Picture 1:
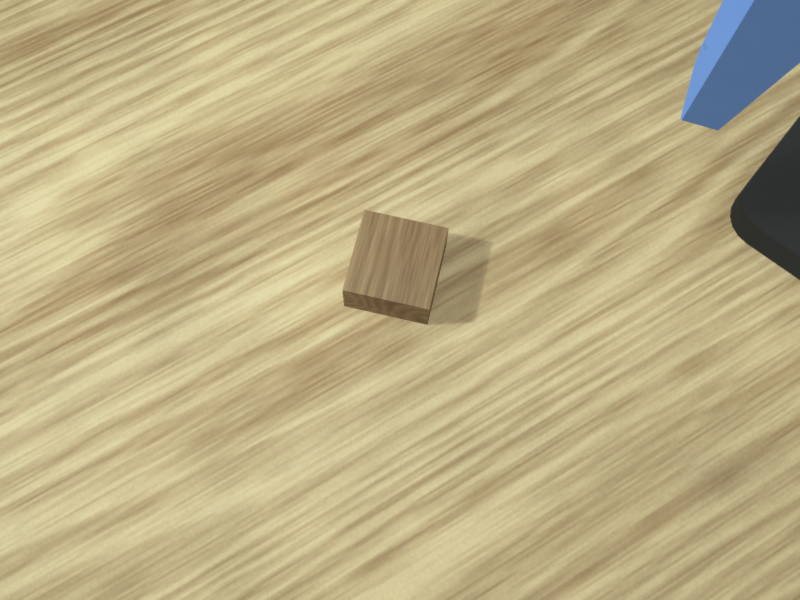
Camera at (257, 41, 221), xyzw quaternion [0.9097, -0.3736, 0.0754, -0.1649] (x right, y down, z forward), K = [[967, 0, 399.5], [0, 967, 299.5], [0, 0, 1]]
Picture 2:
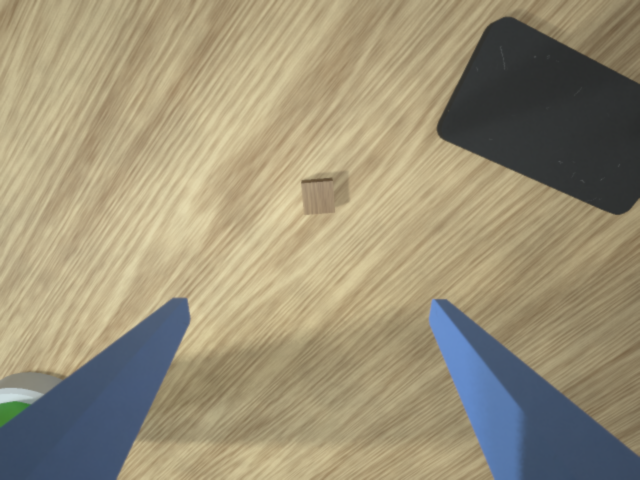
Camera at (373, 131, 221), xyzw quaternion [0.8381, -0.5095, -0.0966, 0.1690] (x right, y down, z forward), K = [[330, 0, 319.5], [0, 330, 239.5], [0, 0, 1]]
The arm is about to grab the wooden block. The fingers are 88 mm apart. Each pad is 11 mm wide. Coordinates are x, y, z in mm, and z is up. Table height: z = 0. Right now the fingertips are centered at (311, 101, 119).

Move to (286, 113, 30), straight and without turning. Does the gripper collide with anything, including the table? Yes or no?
No

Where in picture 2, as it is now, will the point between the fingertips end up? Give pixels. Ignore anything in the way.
(279, 249)

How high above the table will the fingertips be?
30 mm
